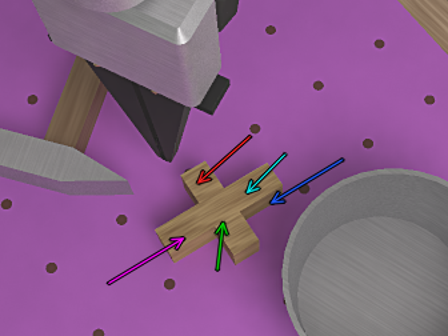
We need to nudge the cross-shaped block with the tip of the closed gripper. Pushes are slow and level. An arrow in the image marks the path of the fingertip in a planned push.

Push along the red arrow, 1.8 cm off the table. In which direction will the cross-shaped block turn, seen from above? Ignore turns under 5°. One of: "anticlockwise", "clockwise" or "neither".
anticlockwise
